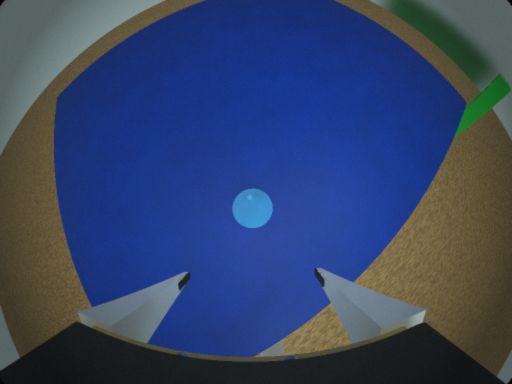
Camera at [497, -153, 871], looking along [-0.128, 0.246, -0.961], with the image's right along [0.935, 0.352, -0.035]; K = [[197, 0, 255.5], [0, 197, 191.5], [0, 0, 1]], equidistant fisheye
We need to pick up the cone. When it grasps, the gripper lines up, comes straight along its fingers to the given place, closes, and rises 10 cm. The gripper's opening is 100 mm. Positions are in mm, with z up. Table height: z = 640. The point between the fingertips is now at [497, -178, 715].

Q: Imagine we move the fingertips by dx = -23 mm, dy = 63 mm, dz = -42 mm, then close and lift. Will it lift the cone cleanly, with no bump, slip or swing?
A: Yes.

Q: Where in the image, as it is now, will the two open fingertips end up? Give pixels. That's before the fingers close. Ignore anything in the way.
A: [207, 205] and [302, 201]

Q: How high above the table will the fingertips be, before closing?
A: 32 mm

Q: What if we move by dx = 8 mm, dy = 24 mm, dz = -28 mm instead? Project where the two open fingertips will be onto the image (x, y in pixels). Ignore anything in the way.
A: [216, 252] and [322, 246]

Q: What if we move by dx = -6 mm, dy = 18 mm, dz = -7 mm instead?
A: [194, 252] and [312, 247]

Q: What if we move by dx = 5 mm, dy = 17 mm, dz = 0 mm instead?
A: [203, 259] and [327, 253]

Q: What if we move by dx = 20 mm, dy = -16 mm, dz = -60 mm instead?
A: [221, 288] and [312, 283]

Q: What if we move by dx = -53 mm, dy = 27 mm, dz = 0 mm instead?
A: [151, 221] and [263, 218]

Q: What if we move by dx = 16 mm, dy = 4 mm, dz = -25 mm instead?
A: [216, 275] and [324, 269]

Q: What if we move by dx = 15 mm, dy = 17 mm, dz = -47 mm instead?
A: [224, 260] and [321, 254]

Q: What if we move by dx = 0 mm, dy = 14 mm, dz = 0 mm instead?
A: [196, 259] and [320, 254]
